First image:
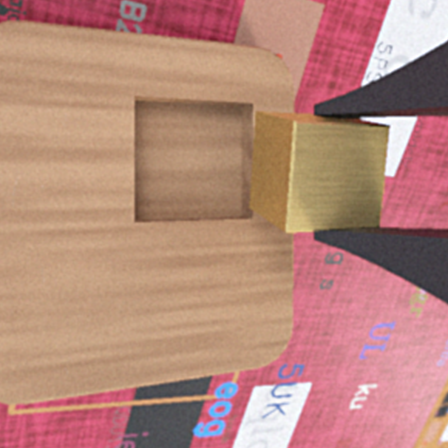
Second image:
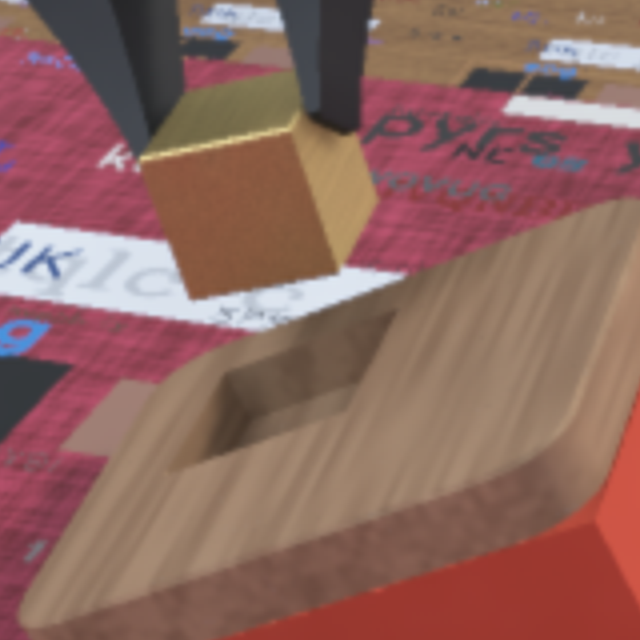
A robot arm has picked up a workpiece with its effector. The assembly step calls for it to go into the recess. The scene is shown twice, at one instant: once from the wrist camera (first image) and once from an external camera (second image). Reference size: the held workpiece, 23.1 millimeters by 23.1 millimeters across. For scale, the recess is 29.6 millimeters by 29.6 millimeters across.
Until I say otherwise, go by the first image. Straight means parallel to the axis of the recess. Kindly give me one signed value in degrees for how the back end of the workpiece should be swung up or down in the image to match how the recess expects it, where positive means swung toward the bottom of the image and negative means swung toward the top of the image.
-10°
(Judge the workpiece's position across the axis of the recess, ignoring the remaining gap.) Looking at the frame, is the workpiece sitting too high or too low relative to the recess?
Too low
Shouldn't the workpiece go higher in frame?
Yes
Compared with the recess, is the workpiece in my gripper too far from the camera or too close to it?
It's too far from the camera.
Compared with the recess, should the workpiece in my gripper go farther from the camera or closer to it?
It should go closer to the camera.
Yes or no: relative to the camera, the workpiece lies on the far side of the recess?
Yes
